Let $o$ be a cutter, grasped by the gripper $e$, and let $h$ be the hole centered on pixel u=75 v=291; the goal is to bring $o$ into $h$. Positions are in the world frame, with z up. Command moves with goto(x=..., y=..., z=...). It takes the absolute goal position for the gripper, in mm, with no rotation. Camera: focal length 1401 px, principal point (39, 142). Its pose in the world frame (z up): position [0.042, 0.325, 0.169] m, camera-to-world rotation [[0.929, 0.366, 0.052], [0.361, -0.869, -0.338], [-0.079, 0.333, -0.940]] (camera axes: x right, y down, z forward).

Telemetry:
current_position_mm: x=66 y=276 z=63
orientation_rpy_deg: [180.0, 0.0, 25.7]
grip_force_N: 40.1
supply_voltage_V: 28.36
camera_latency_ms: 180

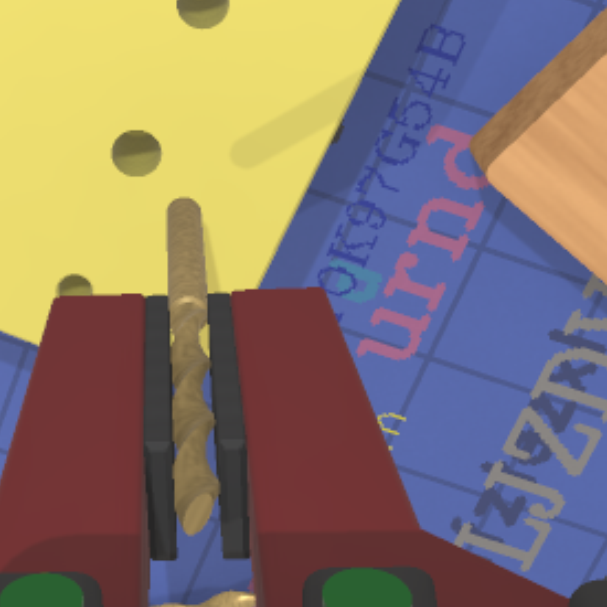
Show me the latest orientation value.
[180.0, 0.0, 25.7]

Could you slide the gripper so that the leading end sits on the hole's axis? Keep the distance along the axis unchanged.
goto(x=60, y=260, z=63)
